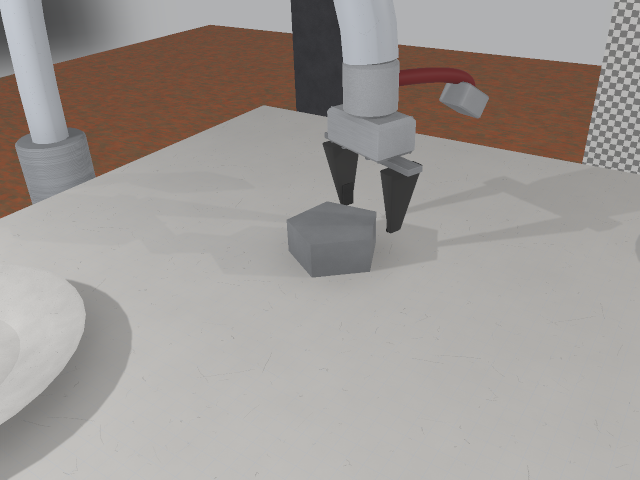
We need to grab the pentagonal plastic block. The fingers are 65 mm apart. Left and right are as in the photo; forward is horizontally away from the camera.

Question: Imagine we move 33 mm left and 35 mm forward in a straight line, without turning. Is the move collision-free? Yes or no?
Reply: No
